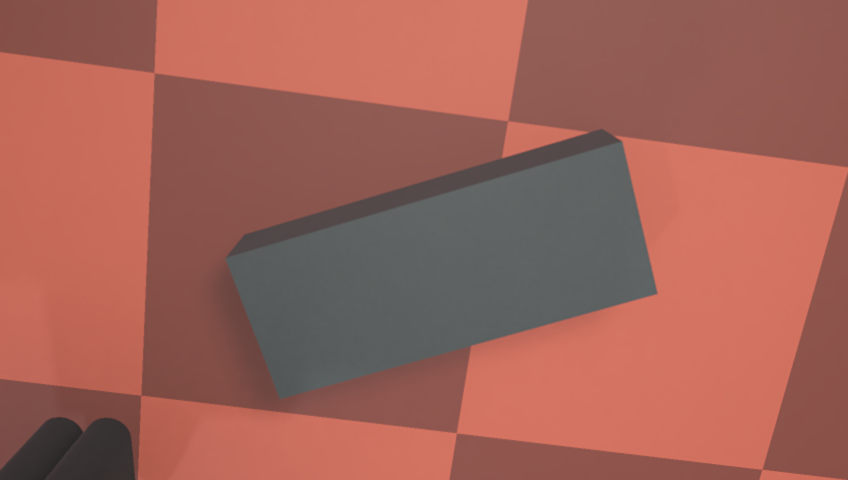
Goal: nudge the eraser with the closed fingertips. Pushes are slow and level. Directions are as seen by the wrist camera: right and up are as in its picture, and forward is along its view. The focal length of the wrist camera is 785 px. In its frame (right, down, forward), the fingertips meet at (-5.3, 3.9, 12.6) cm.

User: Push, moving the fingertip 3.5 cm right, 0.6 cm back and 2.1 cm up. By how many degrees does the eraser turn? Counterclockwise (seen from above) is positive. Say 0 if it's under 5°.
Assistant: 0
